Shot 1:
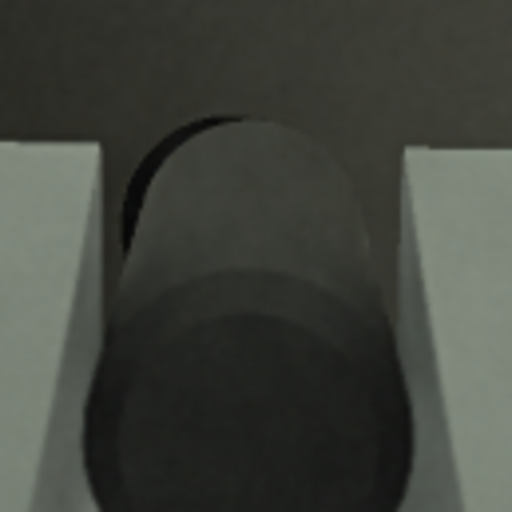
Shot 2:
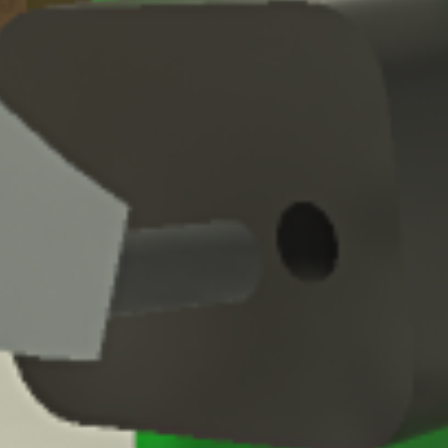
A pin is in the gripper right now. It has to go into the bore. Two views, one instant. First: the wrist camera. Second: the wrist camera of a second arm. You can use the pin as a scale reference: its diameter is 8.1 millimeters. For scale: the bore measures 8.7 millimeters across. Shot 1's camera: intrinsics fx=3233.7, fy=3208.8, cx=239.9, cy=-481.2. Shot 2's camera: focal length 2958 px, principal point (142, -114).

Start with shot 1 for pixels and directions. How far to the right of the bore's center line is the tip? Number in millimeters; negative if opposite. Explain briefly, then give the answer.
Tip at (251, 229), bore at (229, 225)
Gap along the axis ≈ 10.5 mm
Pushed straight in, it lands at (229, 223)
Its miss has a component of 0.2 px to the right
Scale that way ≈ 25.09 px/mm
Offset = 0.2 / 25.09 = 0.0 mm
So: 0.0
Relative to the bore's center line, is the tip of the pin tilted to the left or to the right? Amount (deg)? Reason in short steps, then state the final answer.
Tip at (251, 229)
30 mm back along its center line: (249, 368)
If it were straight, that would be at (338, 255)
The difference has a component of 89.0 px to the left
At about 36.34 px/mm, that's 89.0 / 36.34 = 2.4 mm
Its tail end leans asin(2.4 / 30) = 5° that way, so its tip points to the right
So: 5° right
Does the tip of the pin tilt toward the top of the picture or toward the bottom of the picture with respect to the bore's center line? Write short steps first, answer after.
Tip at (251, 229)
30 mm back along its center line: (249, 368)
If it were straight, that would be at (338, 255)
The difference has a component of 112.7 px toward the bottom of the picture
At about 37.26 px/mm, that's 112.7 / 37.26 = 3.0 mm
Its tail end leans asin(3.0 / 30) = 6° that way, so its tip points toward the top of the picture
So: up
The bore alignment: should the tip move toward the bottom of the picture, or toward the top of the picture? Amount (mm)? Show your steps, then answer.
Tip at (251, 229), bore at (229, 225)
Gap along the axis ≈ 10.5 mm
Pushed straight in, it lands at (229, 223)
Its miss has a component of 2.1 px toward the top of the picture
Scale that way ≈ 25.56 px/mm
Offset = 2.1 / 25.56 = 0.1 mm
So: 0.1 mm down
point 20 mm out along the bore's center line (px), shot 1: (273, 238)
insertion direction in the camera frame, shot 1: [-0.08, 0.19, 0.98]
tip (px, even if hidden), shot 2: (237, 260)
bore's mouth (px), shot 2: (307, 242)
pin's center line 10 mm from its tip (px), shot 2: (172, 267)
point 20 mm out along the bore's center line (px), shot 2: (171, 276)
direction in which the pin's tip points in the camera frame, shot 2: [0.66, 0.02, 0.75]
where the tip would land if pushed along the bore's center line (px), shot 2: (307, 243)
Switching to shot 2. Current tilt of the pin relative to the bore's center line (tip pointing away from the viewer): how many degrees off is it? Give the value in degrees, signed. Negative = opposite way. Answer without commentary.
+6
